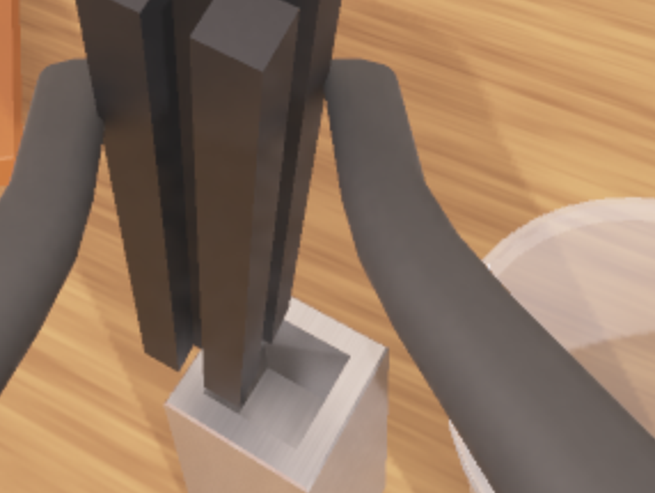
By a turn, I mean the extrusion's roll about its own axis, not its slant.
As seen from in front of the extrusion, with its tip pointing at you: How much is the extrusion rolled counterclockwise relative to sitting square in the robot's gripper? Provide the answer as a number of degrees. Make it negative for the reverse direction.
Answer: 29
